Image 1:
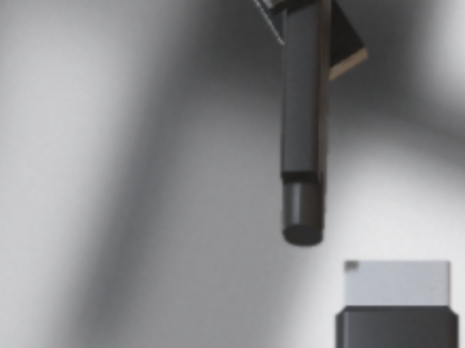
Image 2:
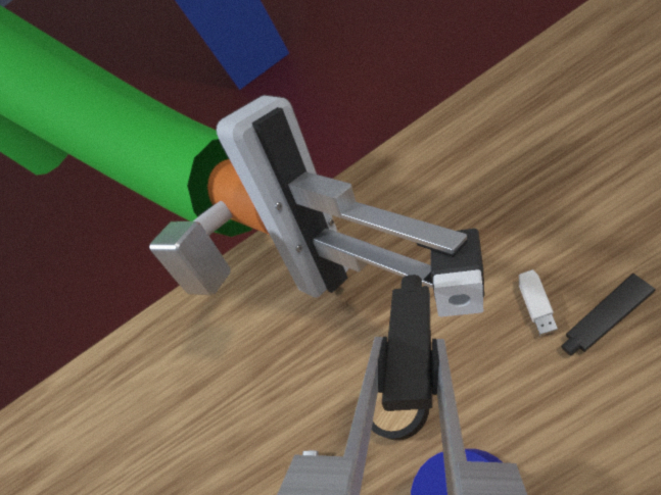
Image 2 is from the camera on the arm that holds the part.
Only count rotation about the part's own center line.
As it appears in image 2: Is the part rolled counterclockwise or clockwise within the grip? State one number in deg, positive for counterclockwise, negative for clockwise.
10
